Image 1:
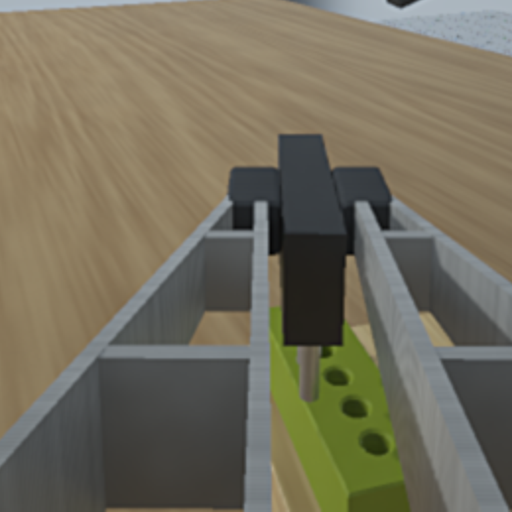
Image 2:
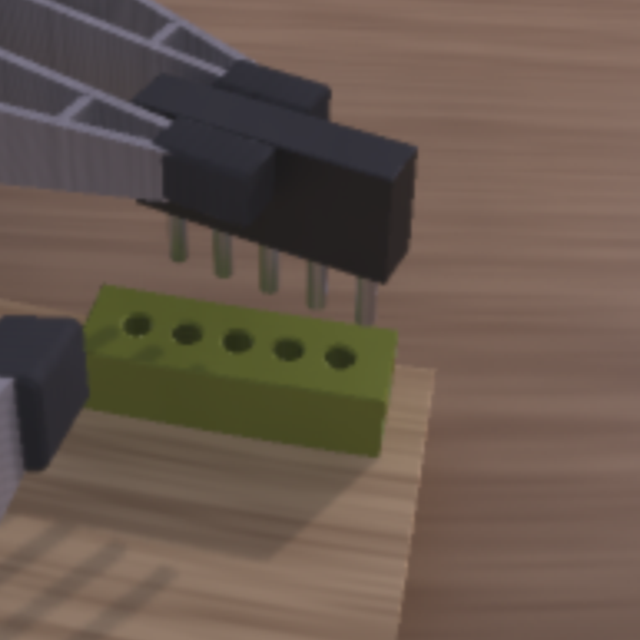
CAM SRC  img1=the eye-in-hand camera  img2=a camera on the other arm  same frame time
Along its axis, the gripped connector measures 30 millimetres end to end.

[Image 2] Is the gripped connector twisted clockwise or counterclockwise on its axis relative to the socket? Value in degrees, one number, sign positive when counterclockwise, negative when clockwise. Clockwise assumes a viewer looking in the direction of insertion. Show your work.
Across its lower end, its midline runs from (171, 253) to (374, 322)
Matched to the socket, that would run from (159, 272) to (382, 302)
So it's rolled about 16° clockwise
So: -16
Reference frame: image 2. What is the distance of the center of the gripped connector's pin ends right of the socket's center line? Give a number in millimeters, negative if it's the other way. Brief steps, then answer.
Lower end at (269, 287), socket at (236, 340)
Gap along the axis ≈ 7.2 mm
Pushed straight in, it lands at (268, 322)
Its miss has a component of 31.2 px right
Scale that way ≈ 6.43 px/mm
Offset = 31.2 / 6.43 = 4.9 mm
So: +4.9
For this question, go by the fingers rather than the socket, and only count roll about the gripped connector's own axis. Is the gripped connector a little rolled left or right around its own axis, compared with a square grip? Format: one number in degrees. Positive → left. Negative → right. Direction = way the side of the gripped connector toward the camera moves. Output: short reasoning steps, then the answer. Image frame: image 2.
Across its lower end, its midline runs from (171, 253) to (374, 322)
Square in the fingers, that would run from (171, 253) to (374, 322)
So it's rolled about 0°
So: 0
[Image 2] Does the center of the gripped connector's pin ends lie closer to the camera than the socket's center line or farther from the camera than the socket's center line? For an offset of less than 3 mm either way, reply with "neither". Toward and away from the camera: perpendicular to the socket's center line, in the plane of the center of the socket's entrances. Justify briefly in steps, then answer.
Image 2: lower end at (269, 287), socket at (236, 340)
Image 1: lower end at (303, 331), socket at (337, 375)
Let g be the gap along the axis, d the offset away from image 2's camera, and s the offset to the right in image 2
s ≈ 4.9 mm
In image 2 it looks 8.2 mm out along the axis: 0.72 g + 0.69 d - 0.01 s = 8.2
In image 1 it looks 6.7 mm out along the axis: 0.8 g - 0.33 d + 0.5 s = 6.7
Solving: g = 7.2 mm, d = 4.5 mm
So: farther
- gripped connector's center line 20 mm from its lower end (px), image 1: (305, 230)
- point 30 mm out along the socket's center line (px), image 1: (340, 220)
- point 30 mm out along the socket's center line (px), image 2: (238, 184)
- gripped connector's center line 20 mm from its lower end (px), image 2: (269, 182)
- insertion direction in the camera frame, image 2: [-0.09, 0.85, 0.53]
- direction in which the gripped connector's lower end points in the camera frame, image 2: [-0.07, 0.85, 0.53]
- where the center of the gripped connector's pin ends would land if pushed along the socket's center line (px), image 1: (303, 366)
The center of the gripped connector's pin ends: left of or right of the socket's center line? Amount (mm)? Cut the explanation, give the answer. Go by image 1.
6.3 mm left
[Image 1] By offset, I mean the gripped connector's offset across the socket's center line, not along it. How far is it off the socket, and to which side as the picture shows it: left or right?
6.3 mm to the left
